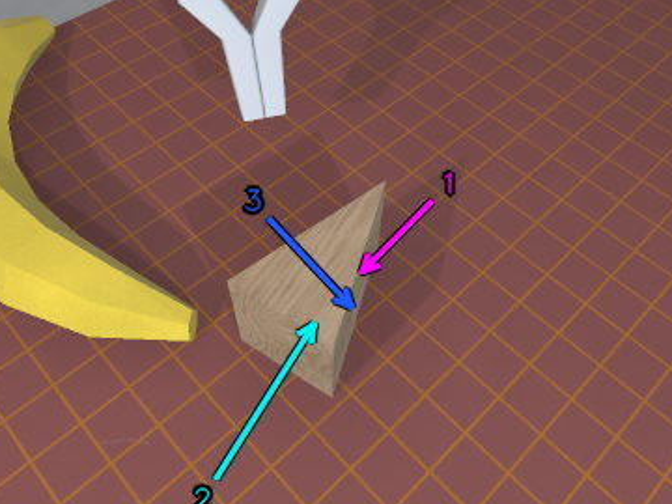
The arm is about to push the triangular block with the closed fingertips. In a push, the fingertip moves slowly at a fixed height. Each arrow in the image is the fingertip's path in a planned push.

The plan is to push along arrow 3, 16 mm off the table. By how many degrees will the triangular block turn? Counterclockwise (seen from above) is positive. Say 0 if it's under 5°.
-37
